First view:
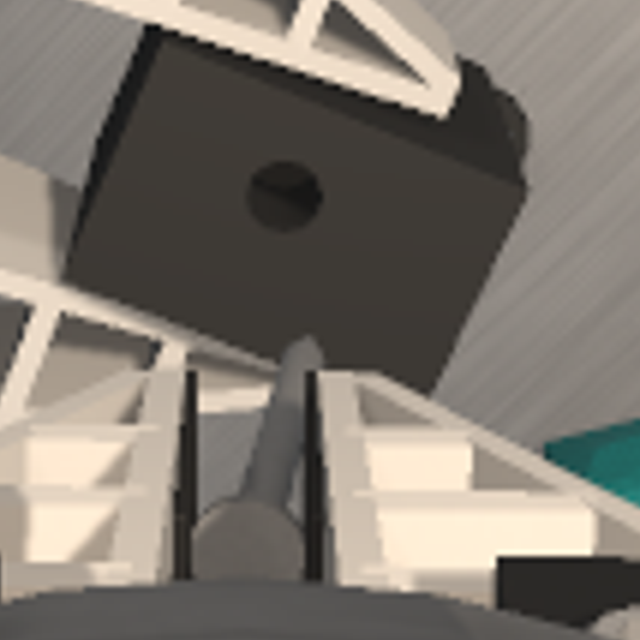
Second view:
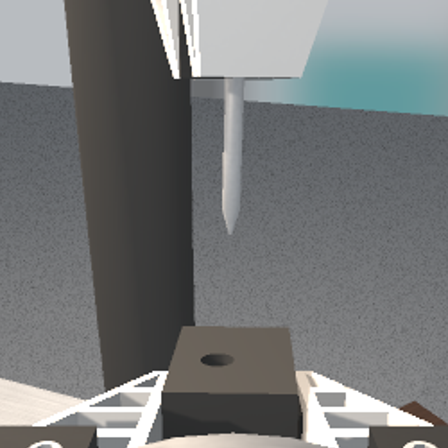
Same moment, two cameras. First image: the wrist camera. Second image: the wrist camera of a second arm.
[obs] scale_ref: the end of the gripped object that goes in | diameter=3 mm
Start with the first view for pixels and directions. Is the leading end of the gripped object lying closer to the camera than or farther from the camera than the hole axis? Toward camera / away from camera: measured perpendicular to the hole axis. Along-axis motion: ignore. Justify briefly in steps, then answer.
The first view: leading end at [309, 339], hole at [284, 196]
The second view: leading end at [230, 234], hole at [217, 359]
Let g be the gap along the axis, d the offset away from the first view's camera, and s the offset to the right in the first view
s ≈ 1.6 mm
In the first view it looks 9.9 mm out along the axis: 0.32 g + 0.95 d - 0.01 s = 9.9
In the second view it looks 21.1 mm out along the axis: 0.93 g + 0.14 d + 0.35 s = 21.1
Solving: g = 21.6 mm, d = 3.2 mm
Answer: farther
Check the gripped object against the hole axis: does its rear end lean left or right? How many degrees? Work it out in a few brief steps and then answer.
Leading end at [309, 339]
30 mm back along its center line: [253, 532]
If it were straight, that would be at [318, 542]
The difference has a component of 65.1 px left
At about 17.64 px/mm, that's 65.1 / 17.64 = 3.7 mm
Its rear end leans asin(3.7 / 30) = 7° that way, so its leading end points right
Answer: 7 degrees left
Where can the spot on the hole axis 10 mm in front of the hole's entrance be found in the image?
[285, 240]
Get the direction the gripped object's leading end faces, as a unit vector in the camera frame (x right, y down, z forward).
[0.09, -0.25, 0.96]
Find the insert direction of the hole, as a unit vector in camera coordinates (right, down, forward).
[-0.03, -0.26, 0.96]
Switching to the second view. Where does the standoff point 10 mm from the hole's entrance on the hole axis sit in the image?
[217, 305]
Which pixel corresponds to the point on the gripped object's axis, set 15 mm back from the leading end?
[232, 146]
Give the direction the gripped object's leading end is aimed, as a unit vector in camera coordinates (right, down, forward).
[-0.03, 0.93, 0.36]
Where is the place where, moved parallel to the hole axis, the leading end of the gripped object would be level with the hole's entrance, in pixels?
[230, 354]
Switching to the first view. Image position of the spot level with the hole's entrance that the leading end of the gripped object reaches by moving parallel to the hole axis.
[305, 233]
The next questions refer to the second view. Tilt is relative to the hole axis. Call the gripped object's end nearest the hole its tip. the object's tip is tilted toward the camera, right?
no
